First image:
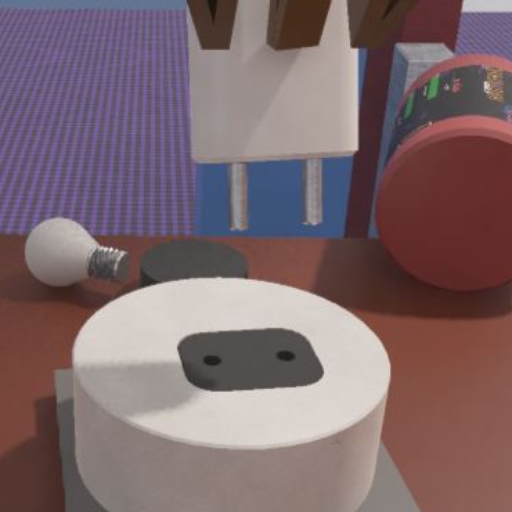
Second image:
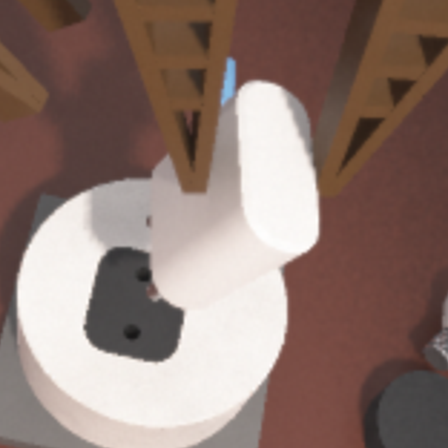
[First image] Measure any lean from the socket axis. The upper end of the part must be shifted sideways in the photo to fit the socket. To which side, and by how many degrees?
Right, 5°

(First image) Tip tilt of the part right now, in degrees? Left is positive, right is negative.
-5°

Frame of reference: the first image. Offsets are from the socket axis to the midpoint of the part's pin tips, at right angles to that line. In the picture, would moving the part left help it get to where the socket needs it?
Yes

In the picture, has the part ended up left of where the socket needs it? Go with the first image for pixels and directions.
No

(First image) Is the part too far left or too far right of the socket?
right

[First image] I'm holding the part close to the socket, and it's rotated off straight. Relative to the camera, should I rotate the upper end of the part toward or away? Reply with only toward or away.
toward
